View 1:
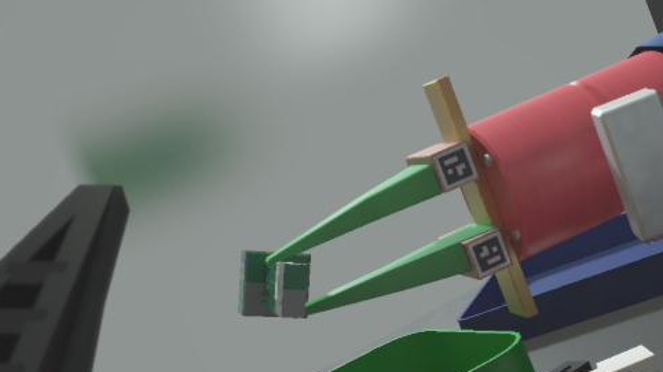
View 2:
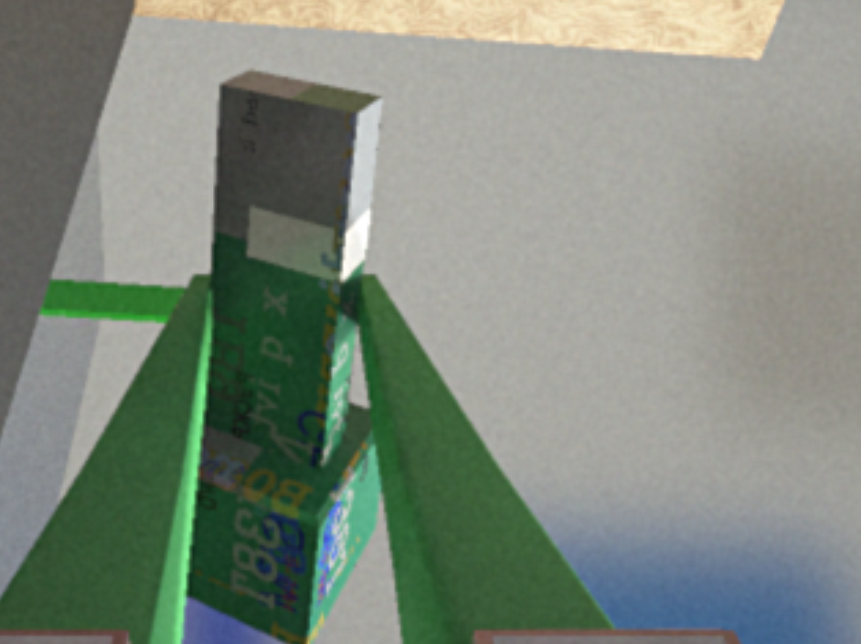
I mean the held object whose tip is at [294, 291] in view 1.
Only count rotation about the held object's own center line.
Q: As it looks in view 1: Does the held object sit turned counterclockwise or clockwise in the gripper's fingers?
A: clockwise
